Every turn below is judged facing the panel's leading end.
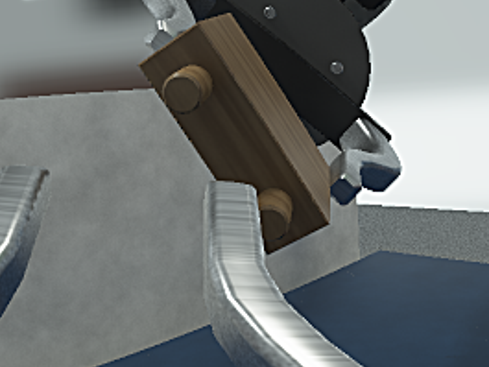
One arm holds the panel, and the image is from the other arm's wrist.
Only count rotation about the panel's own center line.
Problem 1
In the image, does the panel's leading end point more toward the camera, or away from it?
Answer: Toward
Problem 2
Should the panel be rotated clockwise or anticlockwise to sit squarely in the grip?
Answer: Anticlockwise
